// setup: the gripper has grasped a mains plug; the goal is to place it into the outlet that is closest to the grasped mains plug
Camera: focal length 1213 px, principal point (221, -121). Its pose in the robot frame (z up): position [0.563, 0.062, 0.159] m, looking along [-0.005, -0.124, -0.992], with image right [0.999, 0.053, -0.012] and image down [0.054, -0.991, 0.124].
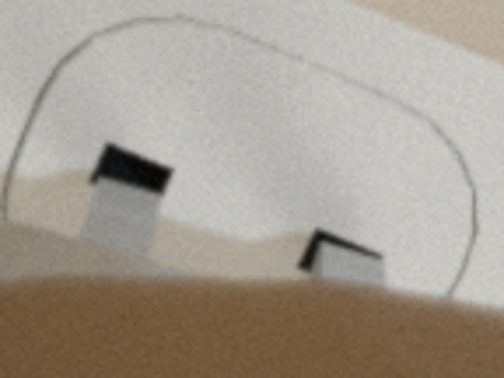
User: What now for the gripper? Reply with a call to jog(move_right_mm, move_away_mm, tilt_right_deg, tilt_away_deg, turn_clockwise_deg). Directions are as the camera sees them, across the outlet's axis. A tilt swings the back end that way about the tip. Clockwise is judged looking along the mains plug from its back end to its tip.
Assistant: jog(-0.2, -0.3, 0, 0, 7)

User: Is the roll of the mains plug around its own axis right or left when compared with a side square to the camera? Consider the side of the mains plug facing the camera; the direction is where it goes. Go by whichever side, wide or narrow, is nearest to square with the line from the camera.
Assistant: Right

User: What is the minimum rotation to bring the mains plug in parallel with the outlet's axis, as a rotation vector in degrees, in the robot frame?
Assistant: [0, 0, 0]

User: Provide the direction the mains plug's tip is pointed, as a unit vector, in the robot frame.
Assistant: [0.05, 0.13, -0.99]
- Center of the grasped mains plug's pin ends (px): (236, 233)
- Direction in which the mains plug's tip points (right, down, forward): [0.07, -0.25, 0.97]
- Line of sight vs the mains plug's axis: 31°
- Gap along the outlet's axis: 2.1 mm
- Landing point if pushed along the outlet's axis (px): (237, 222)
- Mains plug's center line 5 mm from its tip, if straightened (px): (233, 262)
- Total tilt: 0°
